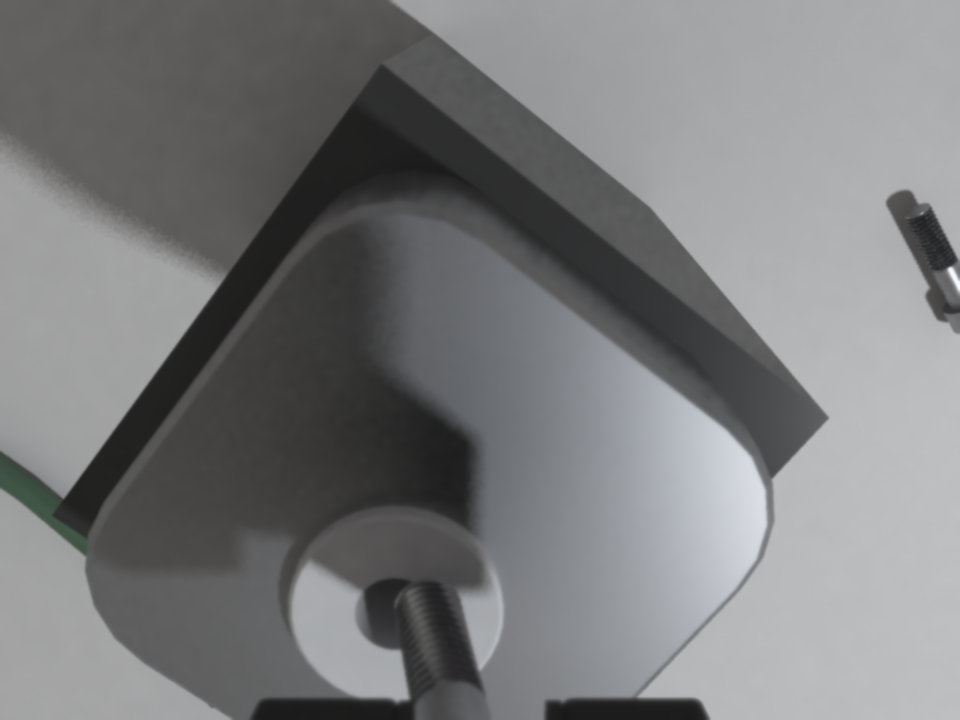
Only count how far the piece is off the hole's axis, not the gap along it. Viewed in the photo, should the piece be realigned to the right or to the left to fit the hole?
Left
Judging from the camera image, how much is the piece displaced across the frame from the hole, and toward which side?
2.7 mm toward the right
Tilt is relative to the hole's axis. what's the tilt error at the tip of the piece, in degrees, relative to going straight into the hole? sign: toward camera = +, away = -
+4°
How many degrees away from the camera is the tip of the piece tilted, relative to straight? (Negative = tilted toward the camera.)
-4°
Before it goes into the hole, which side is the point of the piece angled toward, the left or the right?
It's angled toward the left.
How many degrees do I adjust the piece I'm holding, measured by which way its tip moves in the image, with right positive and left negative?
11°
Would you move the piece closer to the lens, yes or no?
No
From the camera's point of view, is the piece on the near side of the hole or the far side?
The near side.
